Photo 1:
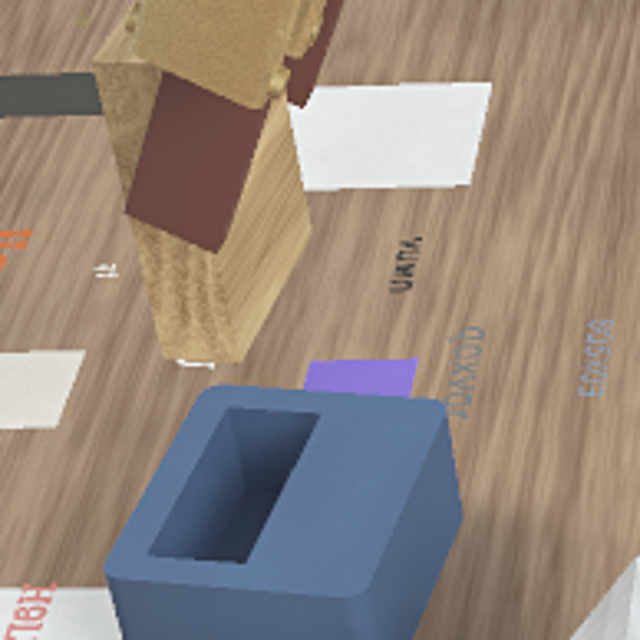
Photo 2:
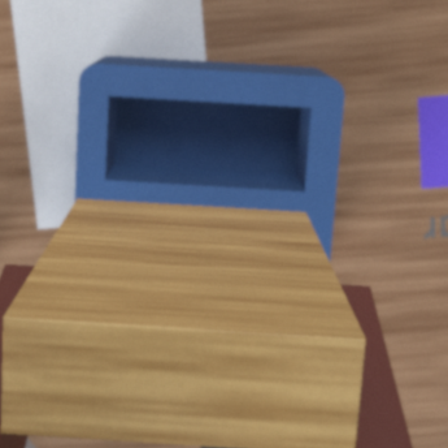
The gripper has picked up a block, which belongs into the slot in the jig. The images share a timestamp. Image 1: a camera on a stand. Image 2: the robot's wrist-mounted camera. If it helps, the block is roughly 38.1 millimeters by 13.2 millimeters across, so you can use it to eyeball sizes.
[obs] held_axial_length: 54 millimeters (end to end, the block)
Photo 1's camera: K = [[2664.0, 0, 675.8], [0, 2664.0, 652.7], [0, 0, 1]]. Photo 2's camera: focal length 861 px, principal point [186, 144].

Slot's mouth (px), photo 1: [236, 482]
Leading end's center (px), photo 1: [240, 295]
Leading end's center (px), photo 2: [189, 243]
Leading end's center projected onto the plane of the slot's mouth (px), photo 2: [192, 187]
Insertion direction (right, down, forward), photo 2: [0.02, -0.17, 0.99]
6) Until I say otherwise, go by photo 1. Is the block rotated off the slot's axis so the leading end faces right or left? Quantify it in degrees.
0 deg
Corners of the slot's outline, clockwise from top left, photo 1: [227, 407], [321, 413], [245, 564], [145, 555]
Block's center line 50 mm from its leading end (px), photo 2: [181, 371]
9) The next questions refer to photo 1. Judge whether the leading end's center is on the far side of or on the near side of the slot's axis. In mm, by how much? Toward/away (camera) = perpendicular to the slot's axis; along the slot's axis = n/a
Near side, 7 mm
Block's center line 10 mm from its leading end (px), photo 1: [229, 244]
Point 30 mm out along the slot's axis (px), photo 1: [204, 343]
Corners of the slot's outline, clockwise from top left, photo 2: [108, 95], [311, 107], [304, 191], [105, 180]
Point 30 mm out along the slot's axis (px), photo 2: [208, 172]
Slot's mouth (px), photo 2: [207, 144]
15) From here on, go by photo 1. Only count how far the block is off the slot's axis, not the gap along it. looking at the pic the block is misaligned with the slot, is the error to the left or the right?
to the right
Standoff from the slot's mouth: 42 mm
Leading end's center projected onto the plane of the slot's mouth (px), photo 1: [283, 495]
